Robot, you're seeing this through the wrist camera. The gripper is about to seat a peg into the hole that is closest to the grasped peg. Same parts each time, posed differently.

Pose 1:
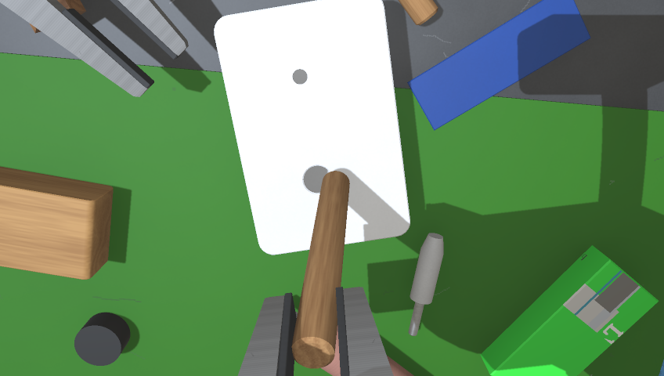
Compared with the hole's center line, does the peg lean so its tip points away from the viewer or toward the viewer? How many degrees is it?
toward, 13°
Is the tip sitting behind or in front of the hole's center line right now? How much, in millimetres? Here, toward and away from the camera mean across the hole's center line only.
in front, 0.3 mm
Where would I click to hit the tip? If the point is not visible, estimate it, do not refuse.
(336, 181)
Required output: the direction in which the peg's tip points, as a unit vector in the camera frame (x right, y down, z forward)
[0.07, -0.49, 0.87]

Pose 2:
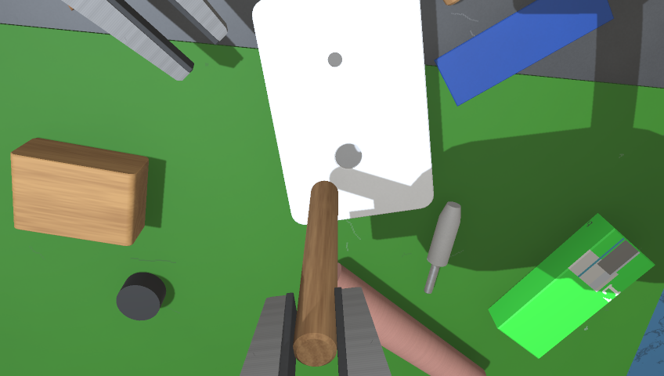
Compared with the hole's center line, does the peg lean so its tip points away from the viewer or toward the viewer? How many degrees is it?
toward, 2°
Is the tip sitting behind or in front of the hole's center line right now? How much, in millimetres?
behind, 6.5 mm
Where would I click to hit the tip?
(324, 191)
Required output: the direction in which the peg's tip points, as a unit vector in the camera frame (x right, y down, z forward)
[0.01, -0.43, 0.90]

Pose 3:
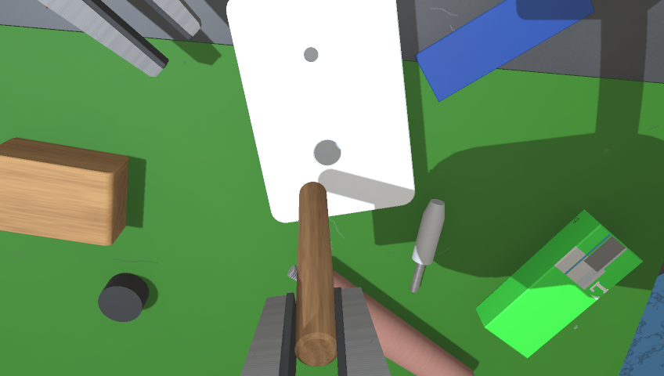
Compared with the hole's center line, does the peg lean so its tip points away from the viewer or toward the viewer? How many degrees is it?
toward, 2°
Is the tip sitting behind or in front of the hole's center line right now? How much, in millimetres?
behind, 10.0 mm
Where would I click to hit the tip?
(312, 193)
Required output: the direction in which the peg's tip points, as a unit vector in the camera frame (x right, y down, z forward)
[-0.04, -0.43, 0.90]

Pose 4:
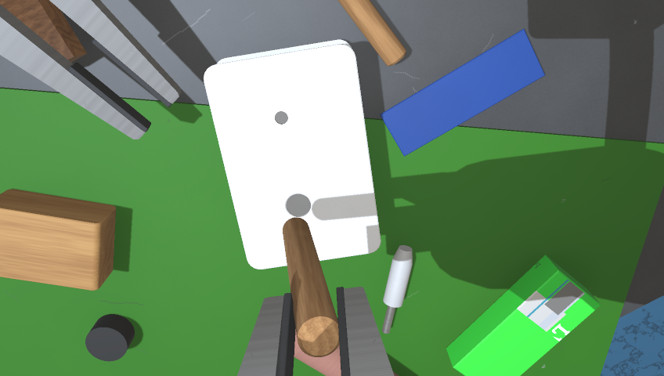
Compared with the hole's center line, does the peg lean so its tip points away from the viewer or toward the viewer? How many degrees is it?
away, 8°
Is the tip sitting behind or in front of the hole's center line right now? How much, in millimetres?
in front, 0.2 mm
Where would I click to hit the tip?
(295, 229)
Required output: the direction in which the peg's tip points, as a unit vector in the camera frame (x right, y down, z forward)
[-0.13, -0.22, 0.97]

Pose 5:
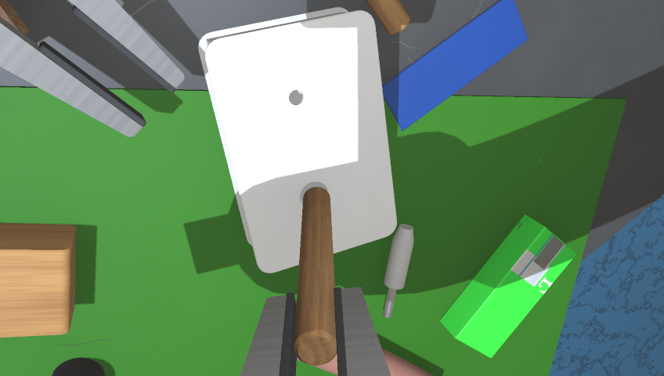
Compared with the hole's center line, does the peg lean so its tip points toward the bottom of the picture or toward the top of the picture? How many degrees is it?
up, 1°
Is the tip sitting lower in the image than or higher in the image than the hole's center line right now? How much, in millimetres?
higher, 0.2 mm
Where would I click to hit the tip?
(316, 198)
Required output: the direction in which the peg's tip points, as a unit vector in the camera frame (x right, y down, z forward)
[-0.03, -0.40, 0.92]

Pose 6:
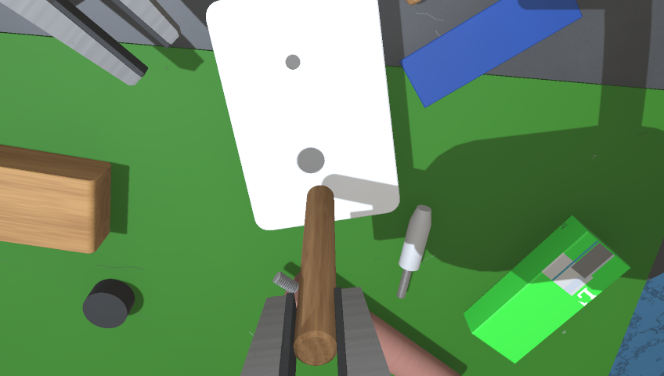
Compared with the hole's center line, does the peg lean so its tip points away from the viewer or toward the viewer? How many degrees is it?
0°
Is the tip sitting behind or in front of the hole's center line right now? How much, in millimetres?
behind, 9.2 mm
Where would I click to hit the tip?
(320, 196)
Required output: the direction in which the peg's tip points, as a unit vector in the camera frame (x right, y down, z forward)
[-0.01, -0.41, 0.91]
